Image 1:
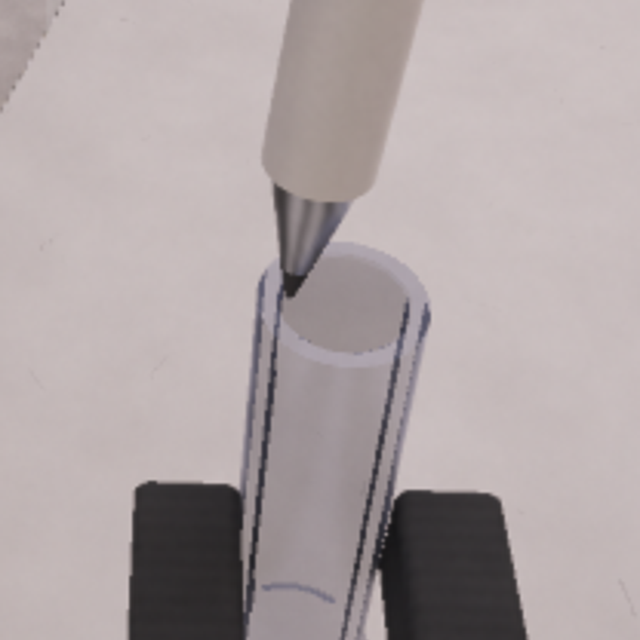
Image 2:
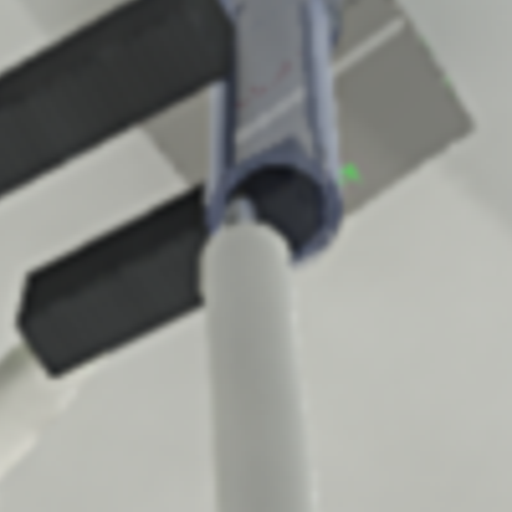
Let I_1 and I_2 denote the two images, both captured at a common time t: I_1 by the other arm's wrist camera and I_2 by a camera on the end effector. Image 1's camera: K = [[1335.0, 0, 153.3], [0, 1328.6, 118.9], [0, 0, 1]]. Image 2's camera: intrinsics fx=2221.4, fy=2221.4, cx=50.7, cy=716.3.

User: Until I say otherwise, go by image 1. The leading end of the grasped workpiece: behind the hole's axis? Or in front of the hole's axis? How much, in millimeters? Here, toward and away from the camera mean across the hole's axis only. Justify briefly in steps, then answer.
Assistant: Image 1: leading end at (289, 294), hole at (343, 301)
Image 2: leading end at (239, 193), hole at (275, 213)
Let g be the gap along the axis, d the offset away from image 1's camera, and s the offset to the right in image 1
s ≈ -3.6 mm
In image 1 it looks -0.1 mm out along the axis: 0.7 g + 0.71 d + 0.02 s = -0.1
In image 2 it looks -3.0 mm across the axis (right is positive): 0.95 d + 0.3 s = -3.0
Solving: g = 2.0 mm, d = -2.0 mm
Final answer: in front, 2.0 mm
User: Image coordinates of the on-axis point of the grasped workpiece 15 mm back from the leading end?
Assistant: (329, 118)
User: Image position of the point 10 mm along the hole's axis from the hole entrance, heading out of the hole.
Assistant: (360, 191)
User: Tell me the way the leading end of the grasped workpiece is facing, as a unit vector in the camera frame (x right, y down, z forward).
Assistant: [-0.10, 0.78, 0.62]
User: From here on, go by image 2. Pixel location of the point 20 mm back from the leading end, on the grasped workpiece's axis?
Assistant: (250, 316)
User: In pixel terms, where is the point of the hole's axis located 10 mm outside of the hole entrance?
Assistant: (276, 264)
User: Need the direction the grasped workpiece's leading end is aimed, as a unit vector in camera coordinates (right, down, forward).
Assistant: [0.02, -0.66, 0.75]
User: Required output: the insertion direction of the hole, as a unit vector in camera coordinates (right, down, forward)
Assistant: [0.07, -0.61, 0.79]
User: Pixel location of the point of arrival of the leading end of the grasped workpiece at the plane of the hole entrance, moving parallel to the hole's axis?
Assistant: (239, 184)
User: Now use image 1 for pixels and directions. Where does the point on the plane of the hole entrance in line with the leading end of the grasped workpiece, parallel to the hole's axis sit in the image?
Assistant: (287, 314)
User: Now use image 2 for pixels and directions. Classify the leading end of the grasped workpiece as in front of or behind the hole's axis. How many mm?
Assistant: in front, 2.8 mm
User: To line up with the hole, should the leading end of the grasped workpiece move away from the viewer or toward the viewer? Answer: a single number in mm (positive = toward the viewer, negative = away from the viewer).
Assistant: -2.8
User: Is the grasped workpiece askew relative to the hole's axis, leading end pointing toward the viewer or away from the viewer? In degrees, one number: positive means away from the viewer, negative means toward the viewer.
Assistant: -4
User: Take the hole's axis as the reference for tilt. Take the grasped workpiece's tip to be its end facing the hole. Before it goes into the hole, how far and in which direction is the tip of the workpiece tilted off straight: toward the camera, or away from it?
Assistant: 4° toward the camera
